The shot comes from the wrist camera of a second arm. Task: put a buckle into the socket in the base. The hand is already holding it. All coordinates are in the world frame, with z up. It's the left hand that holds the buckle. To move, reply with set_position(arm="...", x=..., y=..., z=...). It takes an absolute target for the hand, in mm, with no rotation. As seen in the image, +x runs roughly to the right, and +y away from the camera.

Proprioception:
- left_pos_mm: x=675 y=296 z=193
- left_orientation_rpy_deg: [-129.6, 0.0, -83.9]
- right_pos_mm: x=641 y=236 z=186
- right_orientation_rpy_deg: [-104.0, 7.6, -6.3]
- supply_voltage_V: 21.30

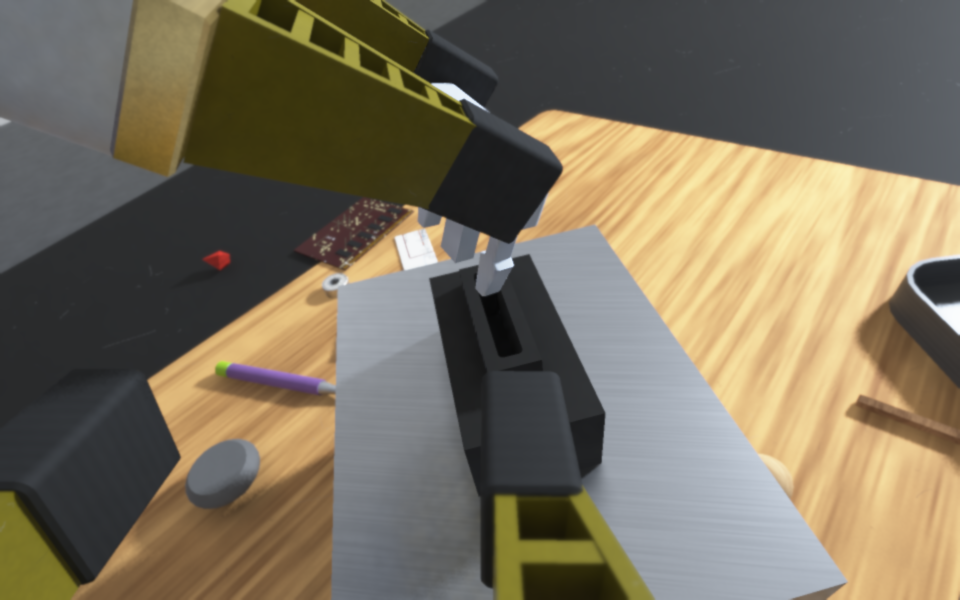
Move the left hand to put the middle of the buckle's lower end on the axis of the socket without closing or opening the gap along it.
set_position(arm="left", x=683, y=297, z=193)
